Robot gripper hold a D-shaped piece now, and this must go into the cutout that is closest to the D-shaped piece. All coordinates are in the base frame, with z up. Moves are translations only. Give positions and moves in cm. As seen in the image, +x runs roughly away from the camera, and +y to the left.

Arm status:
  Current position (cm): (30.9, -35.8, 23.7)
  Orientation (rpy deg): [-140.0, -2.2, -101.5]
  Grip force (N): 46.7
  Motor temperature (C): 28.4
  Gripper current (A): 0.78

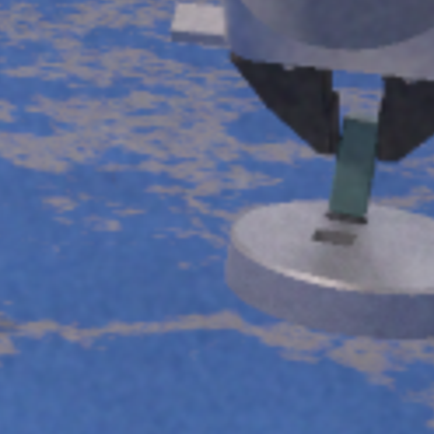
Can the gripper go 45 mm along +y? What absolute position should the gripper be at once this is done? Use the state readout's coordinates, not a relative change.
(30.9, -31.3, 23.7)
